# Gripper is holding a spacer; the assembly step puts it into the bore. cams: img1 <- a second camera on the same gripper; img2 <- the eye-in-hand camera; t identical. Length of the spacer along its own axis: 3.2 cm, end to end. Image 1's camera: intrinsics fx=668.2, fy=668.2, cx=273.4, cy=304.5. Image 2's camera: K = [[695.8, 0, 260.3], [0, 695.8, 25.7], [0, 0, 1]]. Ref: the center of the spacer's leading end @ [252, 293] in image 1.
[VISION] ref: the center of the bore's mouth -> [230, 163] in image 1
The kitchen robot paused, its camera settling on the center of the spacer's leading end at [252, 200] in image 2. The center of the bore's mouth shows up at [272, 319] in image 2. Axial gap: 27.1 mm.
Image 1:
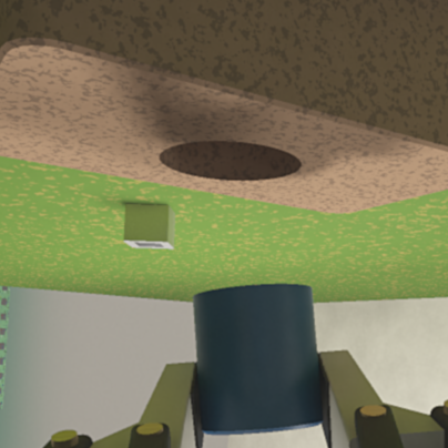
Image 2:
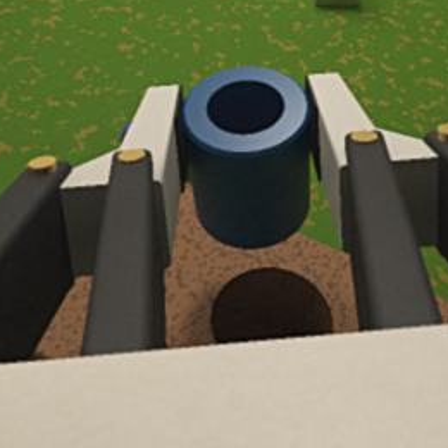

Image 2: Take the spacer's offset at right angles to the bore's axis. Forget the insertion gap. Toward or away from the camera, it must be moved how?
Toward the camera

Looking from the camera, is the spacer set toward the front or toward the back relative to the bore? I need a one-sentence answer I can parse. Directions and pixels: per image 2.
It is set toward the back.

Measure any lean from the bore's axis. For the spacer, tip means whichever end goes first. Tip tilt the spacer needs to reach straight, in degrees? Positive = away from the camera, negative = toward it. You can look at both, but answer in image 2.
-4°

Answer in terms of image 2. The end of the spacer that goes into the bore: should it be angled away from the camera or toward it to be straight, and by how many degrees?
Toward the camera, 4°

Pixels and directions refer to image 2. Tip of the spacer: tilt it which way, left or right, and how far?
6° to the left

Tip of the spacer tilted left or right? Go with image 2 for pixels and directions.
Right
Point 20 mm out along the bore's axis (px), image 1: [227, 253]
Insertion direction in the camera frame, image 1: [0.03, -1.00, 0.07]
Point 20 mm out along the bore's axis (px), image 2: [278, 268]
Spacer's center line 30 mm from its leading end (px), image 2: [245, 112]
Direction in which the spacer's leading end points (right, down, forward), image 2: [0.04, 0.80, 0.60]
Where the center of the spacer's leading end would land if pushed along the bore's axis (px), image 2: [246, 269]
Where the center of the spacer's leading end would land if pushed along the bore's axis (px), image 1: [256, 180]

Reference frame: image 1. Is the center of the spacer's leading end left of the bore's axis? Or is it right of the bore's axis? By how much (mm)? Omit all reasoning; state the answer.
Right, 6 mm

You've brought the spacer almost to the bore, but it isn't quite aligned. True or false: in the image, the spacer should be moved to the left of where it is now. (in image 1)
True
